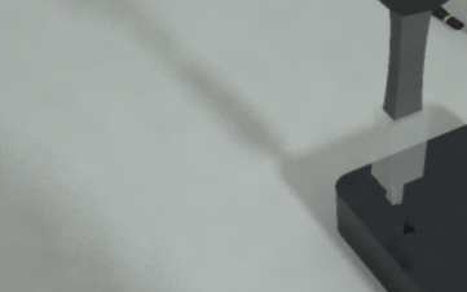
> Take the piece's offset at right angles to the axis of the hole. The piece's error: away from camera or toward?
Away from the camera.
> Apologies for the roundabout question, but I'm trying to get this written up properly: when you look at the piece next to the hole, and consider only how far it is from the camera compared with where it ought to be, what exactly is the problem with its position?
It's too far from the camera
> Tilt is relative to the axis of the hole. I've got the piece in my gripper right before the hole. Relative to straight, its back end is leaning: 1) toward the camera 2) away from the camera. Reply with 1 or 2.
1
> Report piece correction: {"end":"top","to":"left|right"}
{"end":"top","to":"left"}
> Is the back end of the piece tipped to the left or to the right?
right
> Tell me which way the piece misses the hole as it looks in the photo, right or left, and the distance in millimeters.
Left, 3.5 millimeters
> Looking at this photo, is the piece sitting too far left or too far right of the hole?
It's sitting too far left.
